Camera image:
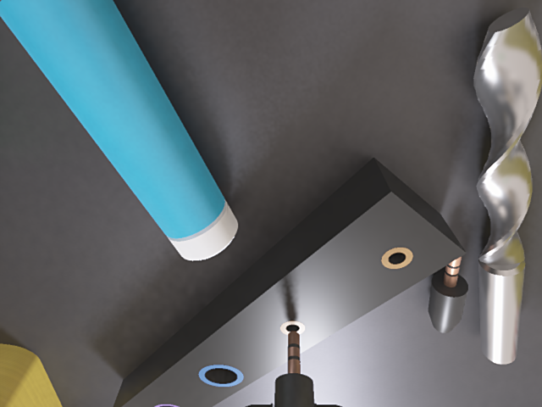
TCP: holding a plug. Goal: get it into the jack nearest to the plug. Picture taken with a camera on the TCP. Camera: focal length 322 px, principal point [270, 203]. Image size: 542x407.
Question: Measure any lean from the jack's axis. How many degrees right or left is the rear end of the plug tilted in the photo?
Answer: 1.9° left.
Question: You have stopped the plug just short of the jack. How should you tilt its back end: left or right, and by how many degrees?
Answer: Right, 1.9°
